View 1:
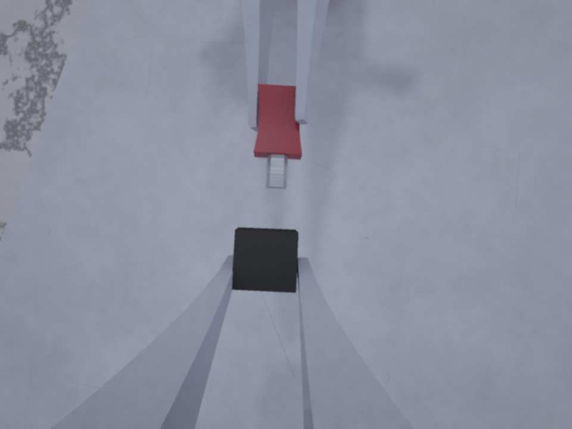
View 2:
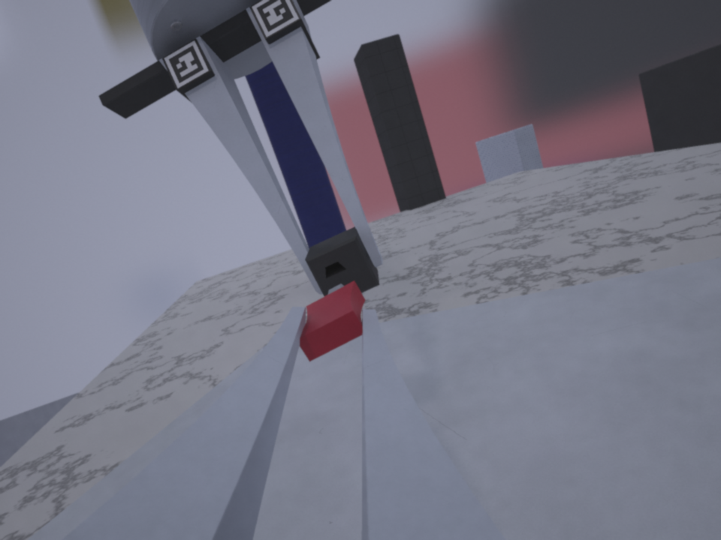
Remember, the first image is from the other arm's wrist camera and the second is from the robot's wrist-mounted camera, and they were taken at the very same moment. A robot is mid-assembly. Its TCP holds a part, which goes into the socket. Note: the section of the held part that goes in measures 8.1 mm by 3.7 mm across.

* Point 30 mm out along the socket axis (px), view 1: [278, 151]
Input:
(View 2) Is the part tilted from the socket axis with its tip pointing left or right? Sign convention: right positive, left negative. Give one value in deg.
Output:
0.0
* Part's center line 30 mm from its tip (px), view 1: [279, 112]
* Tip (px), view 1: [276, 187]
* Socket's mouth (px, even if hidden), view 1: [274, 230]
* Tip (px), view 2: [337, 290]
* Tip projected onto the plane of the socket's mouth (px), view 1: [273, 231]
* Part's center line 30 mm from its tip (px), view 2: [332, 323]
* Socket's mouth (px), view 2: [333, 269]
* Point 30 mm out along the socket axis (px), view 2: [329, 294]
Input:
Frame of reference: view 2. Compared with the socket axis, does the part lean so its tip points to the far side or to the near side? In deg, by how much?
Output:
0.0°
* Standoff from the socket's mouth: 16.8 mm
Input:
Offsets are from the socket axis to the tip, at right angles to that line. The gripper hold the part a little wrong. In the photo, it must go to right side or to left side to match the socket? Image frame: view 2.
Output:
Left side
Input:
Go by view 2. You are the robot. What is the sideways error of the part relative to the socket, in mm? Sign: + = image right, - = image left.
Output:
+2.7 mm
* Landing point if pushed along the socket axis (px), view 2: [339, 277]
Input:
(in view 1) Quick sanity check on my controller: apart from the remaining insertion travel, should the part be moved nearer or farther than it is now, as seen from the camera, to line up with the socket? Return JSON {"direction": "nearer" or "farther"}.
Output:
{"direction": "nearer"}
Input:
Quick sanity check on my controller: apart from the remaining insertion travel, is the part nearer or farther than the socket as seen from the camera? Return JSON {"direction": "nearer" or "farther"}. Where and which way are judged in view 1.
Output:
{"direction": "farther"}
